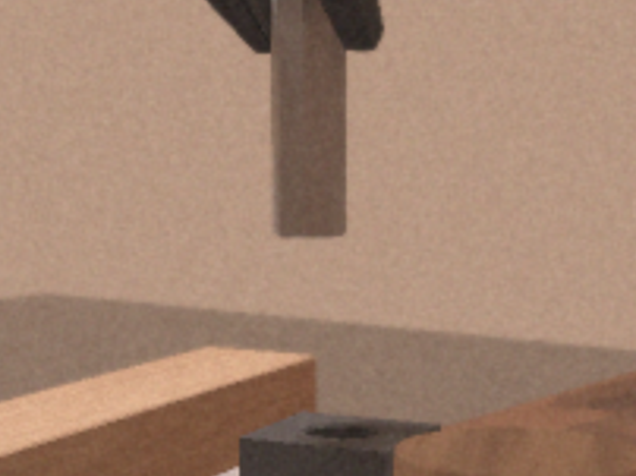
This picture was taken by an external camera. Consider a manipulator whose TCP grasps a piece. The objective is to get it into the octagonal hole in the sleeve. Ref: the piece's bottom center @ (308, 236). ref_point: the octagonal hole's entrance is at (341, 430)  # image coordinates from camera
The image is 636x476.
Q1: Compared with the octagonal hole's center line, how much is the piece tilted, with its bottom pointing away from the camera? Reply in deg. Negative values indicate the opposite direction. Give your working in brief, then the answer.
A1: If it were straight, the piece would be seen about 85° from end-on
It's seen about 86° from end-on
Its tail end leans 86 - 85 = 1° farther from the camera, so its bottom points closer to the camera
Answer: -1
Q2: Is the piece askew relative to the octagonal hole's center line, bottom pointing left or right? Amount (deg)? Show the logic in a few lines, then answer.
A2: Bottom at (308, 236)
30 mm back along its center line: (308, 47)
If it were straight, that would be at (309, 46)
The difference has a component of 1.6 px left
At about 6.32 px/mm, that's 1.6 / 6.32 = 0.3 mm
Its tail end leans asin(0.3 / 30) = 1° that way, so its bottom points right
Answer: Right, 1°
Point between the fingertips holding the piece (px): (318, 42)
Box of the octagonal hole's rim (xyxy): [305, 423, 378, 438]
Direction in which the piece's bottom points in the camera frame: [0.01, 0.99, 0.11]
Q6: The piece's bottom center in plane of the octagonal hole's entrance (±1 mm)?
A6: No
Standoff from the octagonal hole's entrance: 30.5 mm
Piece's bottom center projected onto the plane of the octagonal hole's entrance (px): (307, 423)
